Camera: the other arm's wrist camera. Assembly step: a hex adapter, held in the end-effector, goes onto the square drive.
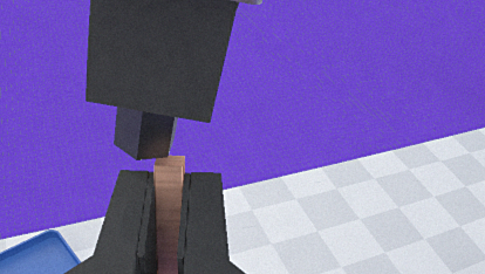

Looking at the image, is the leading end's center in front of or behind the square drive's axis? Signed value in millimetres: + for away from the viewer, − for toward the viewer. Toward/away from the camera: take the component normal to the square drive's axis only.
5.9
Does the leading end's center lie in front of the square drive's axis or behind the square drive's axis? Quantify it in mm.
behind, 5.9 mm
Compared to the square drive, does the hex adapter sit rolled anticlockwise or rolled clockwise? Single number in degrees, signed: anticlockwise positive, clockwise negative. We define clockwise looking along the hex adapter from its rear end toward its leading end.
25
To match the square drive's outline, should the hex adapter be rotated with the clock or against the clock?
with
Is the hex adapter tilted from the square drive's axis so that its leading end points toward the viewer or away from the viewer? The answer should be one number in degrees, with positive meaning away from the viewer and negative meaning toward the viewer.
19
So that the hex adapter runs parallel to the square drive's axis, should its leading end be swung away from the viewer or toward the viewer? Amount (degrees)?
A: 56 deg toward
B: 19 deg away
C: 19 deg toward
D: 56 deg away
C
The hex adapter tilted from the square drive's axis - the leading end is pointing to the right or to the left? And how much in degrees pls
left, 8 deg
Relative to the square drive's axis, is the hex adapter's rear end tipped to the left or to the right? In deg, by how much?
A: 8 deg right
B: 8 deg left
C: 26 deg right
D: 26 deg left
A
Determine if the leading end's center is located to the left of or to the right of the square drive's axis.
left
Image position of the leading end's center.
(144, 142)
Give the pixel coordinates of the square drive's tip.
(169, 160)
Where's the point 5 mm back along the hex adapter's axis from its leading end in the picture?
(146, 124)
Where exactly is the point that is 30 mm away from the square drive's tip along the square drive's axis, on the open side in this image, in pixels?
(169, 22)
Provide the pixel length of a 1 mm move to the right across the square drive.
4.6
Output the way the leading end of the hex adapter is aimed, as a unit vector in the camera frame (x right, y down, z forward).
[-0.19, 0.76, 0.62]
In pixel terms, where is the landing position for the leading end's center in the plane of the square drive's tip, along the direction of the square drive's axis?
(144, 151)
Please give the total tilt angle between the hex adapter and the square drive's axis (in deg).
20 deg
